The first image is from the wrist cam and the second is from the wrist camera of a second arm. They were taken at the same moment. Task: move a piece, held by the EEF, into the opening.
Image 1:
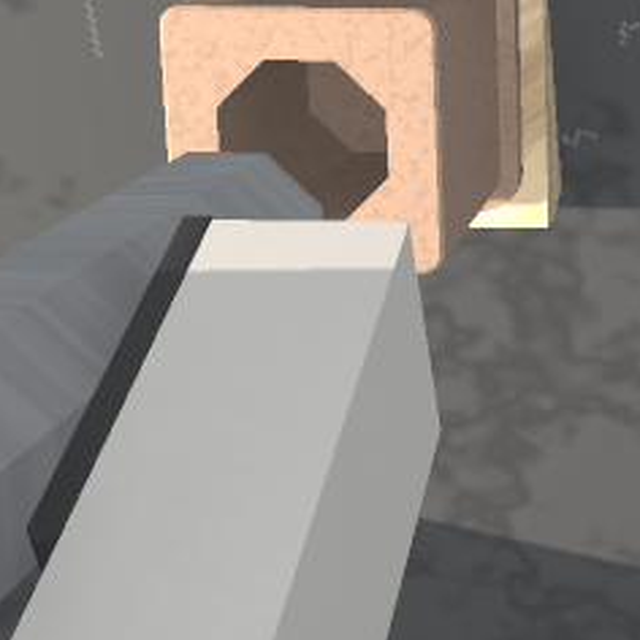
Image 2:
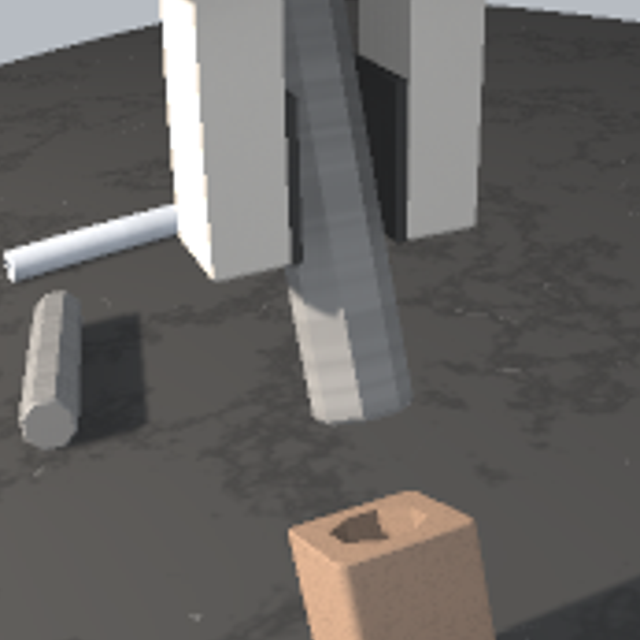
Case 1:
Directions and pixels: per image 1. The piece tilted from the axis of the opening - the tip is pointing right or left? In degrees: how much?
Left, 1 deg
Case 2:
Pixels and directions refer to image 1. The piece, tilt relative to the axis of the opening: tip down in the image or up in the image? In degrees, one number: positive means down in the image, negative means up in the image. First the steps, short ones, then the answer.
Tip at (233, 240)
30 mm back along its center line: (86, 351)
If it were straight, that would be at (83, 369)
The difference has a component of 17.7 px up in the image
At about 14.55 px/mm, that's 17.7 / 14.55 = 1.2 mm
Its back end leans asin(1.2 / 30) = 2° that way, so its tip points down in the image
Final answer: 2
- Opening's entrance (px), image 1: (303, 142)
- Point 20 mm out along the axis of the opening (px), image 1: (232, 198)
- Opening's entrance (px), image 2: (378, 524)
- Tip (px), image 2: (364, 413)
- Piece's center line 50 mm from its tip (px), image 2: (308, 104)
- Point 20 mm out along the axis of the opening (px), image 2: (356, 410)
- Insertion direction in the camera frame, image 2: [0.15, 0.94, 0.30]
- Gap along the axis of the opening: 20.1 mm
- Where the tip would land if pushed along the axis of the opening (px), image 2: (386, 529)
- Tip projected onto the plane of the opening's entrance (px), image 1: (304, 180)
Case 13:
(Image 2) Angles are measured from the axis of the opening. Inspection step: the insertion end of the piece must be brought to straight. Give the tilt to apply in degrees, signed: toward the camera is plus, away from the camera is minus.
-2°
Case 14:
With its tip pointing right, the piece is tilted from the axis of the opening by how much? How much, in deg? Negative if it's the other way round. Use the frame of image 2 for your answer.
0
